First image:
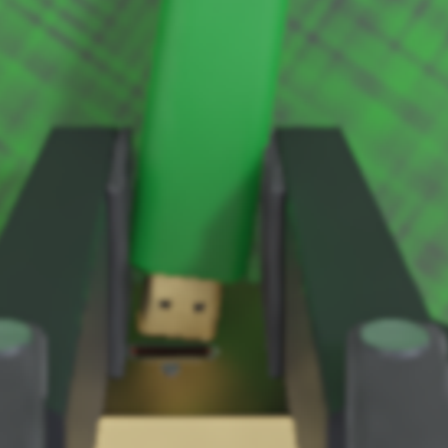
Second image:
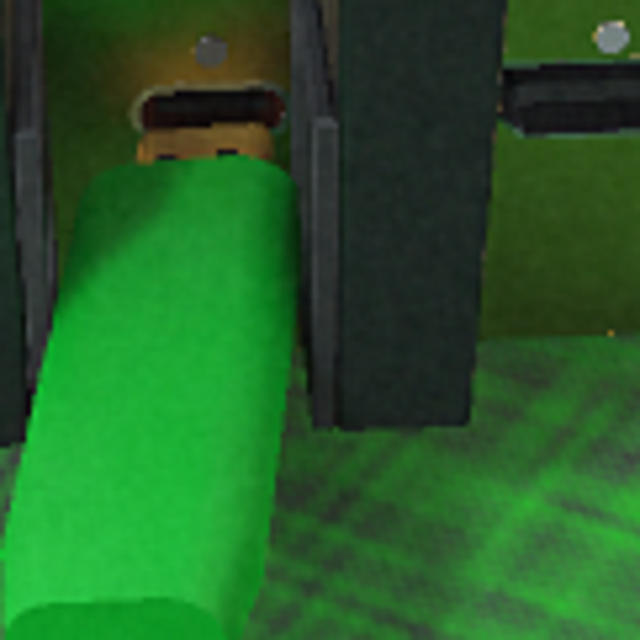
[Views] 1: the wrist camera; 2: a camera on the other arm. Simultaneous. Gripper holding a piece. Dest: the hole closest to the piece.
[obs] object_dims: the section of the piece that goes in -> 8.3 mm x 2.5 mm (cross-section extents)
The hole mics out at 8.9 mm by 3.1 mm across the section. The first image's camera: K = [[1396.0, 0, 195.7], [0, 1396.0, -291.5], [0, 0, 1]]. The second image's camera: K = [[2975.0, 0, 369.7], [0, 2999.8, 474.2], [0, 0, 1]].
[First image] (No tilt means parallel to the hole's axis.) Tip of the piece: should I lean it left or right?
Right.
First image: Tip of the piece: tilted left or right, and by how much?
Left by 8.6°
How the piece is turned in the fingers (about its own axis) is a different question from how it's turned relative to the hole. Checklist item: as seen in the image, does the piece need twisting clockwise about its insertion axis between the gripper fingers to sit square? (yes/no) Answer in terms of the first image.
Yes
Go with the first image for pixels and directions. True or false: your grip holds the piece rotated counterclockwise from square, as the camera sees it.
True
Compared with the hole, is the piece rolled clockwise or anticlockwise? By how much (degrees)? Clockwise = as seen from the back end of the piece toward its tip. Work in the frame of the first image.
Anticlockwise, 8.4 degrees
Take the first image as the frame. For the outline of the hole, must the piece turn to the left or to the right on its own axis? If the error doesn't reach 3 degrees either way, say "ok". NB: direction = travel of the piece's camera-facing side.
Left
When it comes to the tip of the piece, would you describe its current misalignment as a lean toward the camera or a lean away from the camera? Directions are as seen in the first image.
Toward
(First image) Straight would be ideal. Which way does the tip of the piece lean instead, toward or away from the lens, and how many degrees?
Toward the lens, 2.7°
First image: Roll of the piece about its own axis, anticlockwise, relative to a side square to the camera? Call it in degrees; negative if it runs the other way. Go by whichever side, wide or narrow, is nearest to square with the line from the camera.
11.0
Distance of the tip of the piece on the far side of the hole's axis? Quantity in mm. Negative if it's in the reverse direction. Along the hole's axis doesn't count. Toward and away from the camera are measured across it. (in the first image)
1.2
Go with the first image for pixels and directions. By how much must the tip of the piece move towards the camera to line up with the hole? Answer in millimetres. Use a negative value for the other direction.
1.2
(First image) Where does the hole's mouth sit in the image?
(171, 351)
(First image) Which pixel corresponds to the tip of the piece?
(175, 332)
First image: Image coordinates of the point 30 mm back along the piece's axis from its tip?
(217, 50)
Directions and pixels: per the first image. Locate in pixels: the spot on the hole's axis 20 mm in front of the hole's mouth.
(171, 161)
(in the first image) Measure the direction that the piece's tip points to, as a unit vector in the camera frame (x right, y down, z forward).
[-0.15, 0.99, -0.06]
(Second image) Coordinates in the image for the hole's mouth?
(212, 112)
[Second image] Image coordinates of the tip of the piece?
(206, 142)
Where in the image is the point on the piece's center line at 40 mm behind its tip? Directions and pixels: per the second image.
(125, 604)
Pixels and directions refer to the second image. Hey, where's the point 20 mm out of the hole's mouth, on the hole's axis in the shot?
(228, 305)
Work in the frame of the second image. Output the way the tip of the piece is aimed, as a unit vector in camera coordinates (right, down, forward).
[0.06, -0.66, 0.74]
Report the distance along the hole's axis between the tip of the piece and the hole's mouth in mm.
1.4 mm
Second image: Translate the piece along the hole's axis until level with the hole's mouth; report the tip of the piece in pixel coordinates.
(205, 129)
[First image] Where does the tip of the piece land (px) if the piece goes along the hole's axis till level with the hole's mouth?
(175, 346)
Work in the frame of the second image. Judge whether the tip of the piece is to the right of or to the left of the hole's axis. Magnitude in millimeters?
Left, 0.5 mm
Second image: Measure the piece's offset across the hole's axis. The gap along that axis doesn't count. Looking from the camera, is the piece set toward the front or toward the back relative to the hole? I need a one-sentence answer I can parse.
It is set toward the back.
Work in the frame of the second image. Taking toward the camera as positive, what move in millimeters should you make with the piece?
1.2 mm
